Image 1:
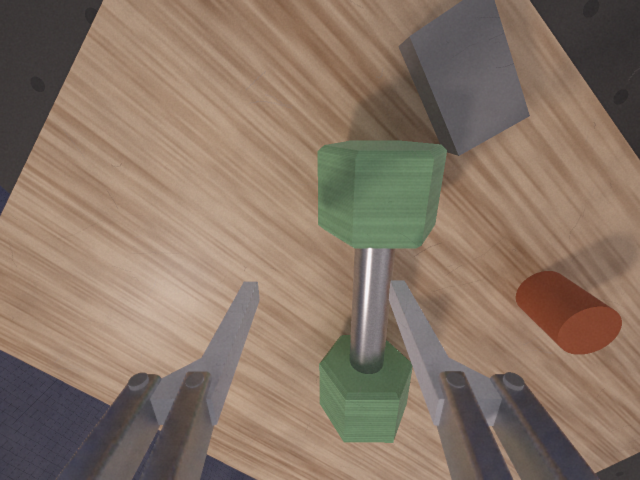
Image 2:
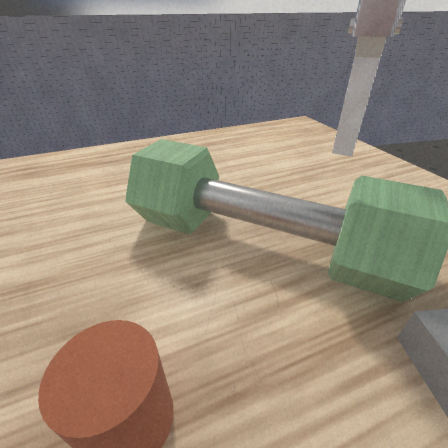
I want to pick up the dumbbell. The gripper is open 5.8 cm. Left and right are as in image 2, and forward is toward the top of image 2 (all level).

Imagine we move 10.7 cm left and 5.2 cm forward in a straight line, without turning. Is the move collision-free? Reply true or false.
true
